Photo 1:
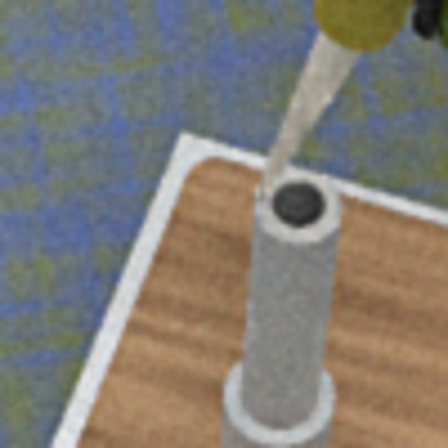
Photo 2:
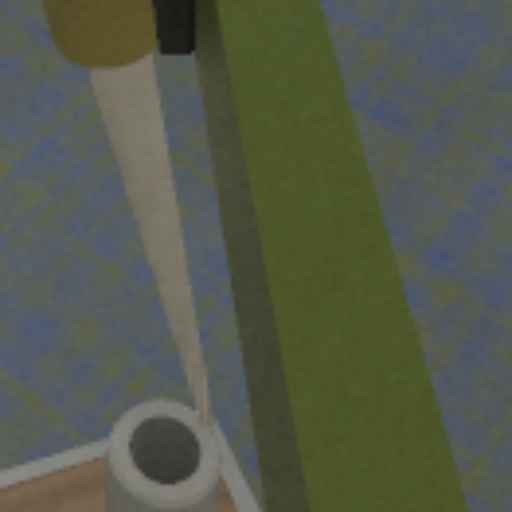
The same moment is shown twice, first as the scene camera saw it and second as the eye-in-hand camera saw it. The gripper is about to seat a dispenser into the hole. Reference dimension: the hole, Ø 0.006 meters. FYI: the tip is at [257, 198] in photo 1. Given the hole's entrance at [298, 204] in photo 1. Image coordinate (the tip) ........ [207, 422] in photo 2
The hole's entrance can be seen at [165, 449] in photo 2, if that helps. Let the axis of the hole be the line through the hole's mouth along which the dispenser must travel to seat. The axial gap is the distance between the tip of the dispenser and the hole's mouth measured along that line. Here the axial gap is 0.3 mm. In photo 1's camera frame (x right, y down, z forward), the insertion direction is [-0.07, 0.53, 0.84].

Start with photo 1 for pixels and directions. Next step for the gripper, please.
Tilt the dispenser's rear end 10.3° to the left and 6.7° further from the camera, pivoting on its tip. Move the dispenser 4.5 mm to the right. Then slide it straight in.
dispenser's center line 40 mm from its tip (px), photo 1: [344, 35]
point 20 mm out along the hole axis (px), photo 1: [308, 103]
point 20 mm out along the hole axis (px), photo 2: [177, 285]
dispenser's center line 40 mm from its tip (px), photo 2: [123, 78]
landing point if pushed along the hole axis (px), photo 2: [207, 424]
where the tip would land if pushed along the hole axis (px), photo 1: [257, 199]
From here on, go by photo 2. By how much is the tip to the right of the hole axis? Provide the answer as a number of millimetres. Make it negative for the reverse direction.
+3.3
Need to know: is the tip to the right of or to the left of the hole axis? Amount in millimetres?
right, 3.3 mm
